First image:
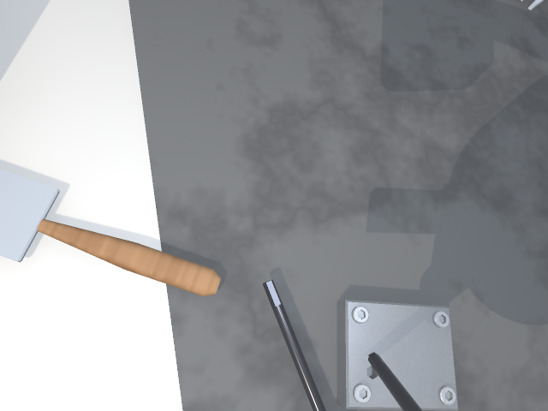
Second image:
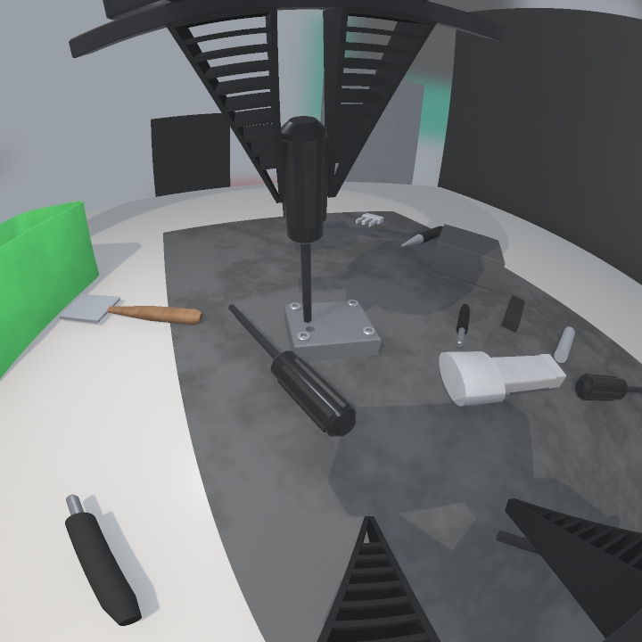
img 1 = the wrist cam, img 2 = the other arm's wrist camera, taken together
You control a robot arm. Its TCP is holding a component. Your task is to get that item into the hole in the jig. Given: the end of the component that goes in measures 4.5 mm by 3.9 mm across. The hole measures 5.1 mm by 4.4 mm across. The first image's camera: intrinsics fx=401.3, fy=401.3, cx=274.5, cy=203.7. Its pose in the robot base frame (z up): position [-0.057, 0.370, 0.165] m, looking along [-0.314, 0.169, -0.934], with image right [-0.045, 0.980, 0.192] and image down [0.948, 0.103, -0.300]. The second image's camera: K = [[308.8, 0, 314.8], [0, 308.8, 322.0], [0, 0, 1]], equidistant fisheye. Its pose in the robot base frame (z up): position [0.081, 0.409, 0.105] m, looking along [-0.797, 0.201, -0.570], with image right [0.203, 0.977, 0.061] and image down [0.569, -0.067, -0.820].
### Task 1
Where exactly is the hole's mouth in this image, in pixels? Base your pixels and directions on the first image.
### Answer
[372, 372]
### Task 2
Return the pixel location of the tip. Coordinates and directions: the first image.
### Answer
[373, 357]
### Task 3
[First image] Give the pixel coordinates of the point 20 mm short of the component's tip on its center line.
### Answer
[391, 381]
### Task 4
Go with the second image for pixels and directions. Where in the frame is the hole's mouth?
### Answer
[310, 329]
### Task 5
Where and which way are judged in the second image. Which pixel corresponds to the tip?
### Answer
[307, 319]
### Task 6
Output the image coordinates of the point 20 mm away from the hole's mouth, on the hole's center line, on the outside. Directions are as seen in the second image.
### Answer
[312, 295]
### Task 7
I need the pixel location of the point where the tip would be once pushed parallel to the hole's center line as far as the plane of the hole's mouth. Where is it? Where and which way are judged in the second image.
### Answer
[307, 323]
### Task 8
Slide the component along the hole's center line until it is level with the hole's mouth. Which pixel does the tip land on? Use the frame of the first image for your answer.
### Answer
[370, 357]
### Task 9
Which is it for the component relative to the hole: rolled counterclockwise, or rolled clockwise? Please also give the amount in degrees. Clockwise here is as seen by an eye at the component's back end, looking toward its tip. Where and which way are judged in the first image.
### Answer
counterclockwise, 1 degree
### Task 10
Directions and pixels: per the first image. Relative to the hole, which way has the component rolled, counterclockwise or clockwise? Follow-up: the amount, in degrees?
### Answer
counterclockwise, 1 degree
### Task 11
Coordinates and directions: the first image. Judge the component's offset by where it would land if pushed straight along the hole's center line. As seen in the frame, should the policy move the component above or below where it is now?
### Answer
Below
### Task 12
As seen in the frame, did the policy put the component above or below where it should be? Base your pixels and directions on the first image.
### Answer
Above
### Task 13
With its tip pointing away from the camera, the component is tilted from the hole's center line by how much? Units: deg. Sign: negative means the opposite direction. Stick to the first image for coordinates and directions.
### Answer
5
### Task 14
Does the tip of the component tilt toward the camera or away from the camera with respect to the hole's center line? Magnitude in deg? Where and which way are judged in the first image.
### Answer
away, 5 degrees
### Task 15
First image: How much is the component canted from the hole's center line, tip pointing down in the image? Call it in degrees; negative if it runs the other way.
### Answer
-20
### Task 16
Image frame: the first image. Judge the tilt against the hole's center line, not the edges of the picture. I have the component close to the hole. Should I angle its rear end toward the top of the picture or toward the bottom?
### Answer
Top
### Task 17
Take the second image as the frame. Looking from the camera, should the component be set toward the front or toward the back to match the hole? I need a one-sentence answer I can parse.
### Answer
It should be set toward the front.
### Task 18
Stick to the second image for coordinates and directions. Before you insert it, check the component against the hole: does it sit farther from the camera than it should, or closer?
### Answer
Farther
